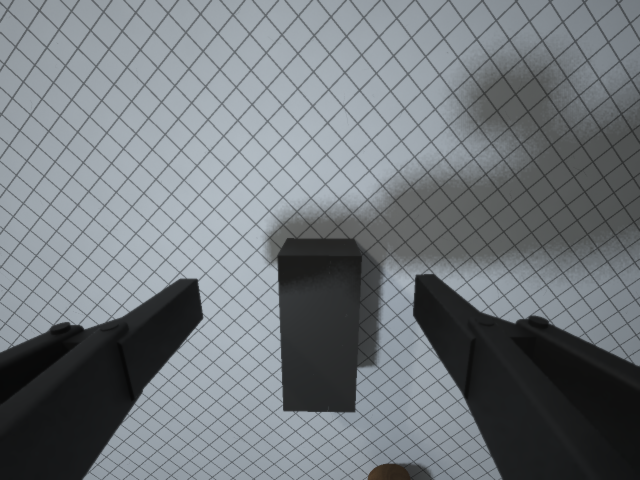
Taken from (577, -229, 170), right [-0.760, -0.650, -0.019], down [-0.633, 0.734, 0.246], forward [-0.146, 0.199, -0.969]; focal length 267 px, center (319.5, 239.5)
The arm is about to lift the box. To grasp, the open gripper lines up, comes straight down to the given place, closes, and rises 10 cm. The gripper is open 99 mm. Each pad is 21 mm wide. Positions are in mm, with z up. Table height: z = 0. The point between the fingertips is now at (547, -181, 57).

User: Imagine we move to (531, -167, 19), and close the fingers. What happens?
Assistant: It's held firmly, and lifts cleanly.
